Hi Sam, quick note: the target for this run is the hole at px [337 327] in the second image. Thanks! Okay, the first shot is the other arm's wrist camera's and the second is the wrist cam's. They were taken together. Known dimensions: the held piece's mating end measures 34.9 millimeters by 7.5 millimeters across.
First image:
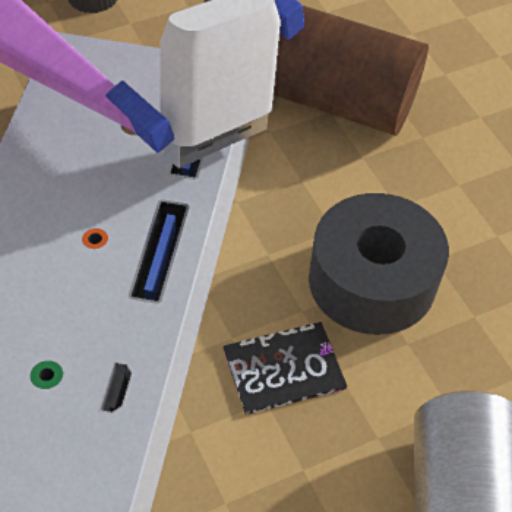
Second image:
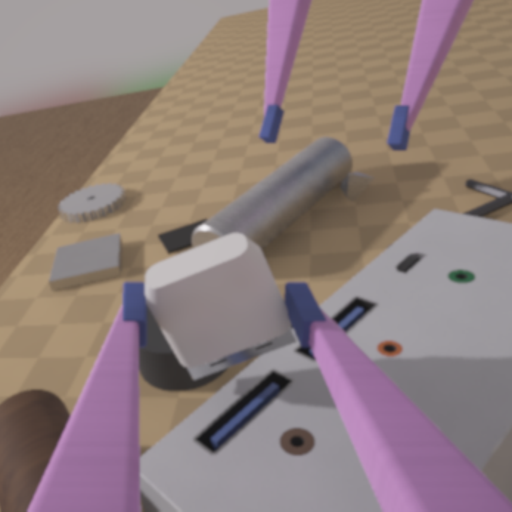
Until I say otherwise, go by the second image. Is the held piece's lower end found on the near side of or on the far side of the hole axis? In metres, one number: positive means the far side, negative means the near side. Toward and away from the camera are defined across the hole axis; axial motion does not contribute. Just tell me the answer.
-0.0185
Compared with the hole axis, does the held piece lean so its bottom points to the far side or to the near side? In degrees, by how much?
Far side, 9°
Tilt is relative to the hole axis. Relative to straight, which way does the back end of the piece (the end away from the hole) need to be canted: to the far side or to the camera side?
Far side
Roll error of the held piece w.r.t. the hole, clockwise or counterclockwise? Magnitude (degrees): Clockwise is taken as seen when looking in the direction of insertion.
Clockwise, 37°
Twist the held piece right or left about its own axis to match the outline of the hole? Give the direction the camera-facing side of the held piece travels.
Right
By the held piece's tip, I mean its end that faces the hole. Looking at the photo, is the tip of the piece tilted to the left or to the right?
To the right.
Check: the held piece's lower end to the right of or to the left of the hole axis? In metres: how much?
Left, 0.0320 m
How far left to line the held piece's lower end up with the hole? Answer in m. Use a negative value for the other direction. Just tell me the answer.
-0.0320
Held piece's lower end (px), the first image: (216, 142)
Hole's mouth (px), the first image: (159, 249)
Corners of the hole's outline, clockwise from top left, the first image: (160, 201), (187, 205), (158, 301), (130, 296)
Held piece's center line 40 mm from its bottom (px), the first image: (222, 11)
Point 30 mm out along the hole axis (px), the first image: (152, 177)
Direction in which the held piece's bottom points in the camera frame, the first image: [-0.07, 0.66, 0.75]
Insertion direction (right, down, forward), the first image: [-0.02, 0.48, 0.88]
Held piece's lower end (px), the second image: (242, 353)
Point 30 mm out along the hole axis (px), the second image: (324, 251)
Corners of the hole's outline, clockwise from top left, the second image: (295, 351), (356, 297), (376, 304), (315, 360)
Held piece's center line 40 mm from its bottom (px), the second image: (195, 261)
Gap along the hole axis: 0.0091 m
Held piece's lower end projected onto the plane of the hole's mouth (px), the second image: (247, 375)
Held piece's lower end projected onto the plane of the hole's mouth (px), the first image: (216, 164)
